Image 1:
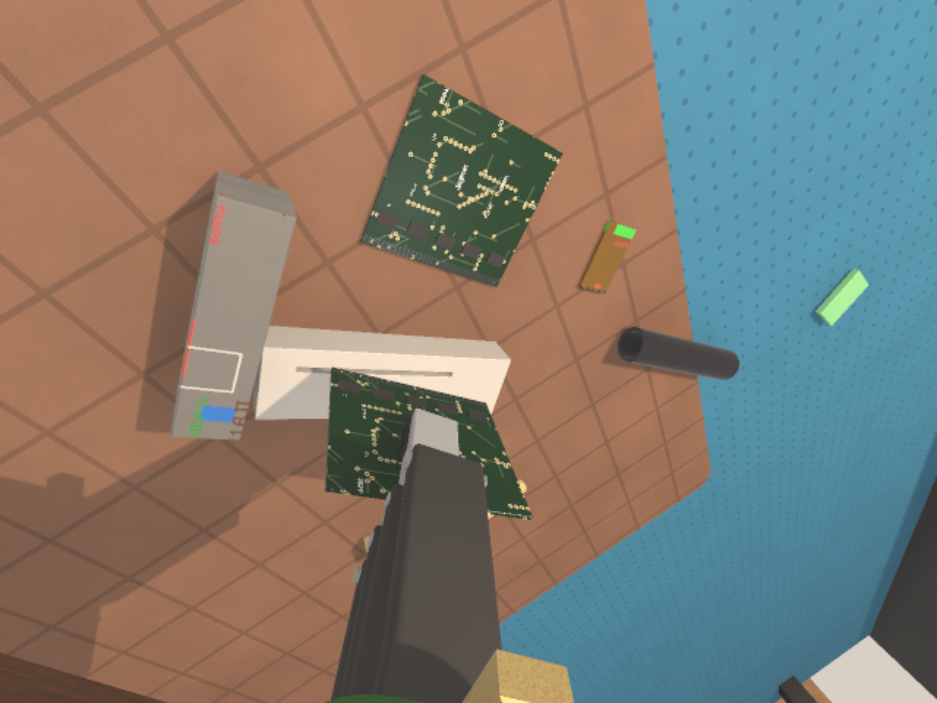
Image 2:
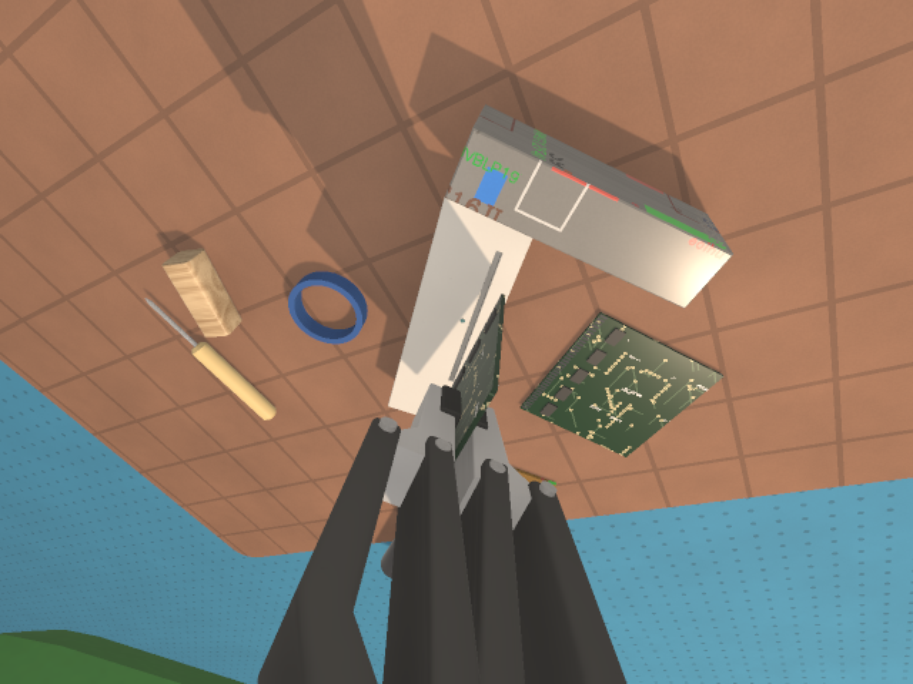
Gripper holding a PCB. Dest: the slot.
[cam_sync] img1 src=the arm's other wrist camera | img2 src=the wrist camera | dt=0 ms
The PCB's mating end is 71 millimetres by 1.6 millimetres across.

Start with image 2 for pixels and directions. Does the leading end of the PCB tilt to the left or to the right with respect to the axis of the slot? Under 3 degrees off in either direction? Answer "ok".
ok
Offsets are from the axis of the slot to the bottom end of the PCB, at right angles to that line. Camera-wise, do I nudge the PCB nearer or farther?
nearer
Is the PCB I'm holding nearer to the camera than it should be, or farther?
It's farther than it should be.
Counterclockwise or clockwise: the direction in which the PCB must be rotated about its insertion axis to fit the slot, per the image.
counterclockwise
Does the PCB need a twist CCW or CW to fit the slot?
It needs a 7.0° twist CCW.
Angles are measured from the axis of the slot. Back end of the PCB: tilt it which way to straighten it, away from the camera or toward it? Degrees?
Away from the camera, 10.3°
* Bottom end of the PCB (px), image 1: (413, 387)
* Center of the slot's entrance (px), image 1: (380, 372)
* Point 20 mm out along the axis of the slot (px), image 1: (391, 398)
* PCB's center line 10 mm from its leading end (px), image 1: (415, 400)
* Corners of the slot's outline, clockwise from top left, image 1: (298, 367), (451, 372), (450, 377), (297, 372)
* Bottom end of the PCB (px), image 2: (465, 364)
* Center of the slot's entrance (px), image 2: (472, 323)
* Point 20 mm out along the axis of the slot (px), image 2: (465, 352)
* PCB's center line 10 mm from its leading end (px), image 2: (462, 377)
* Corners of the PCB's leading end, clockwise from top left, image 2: (500, 296), (503, 298), (435, 422), (432, 421)
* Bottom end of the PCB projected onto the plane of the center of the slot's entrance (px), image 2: (470, 343)
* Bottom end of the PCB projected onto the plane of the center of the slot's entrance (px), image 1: (403, 369)
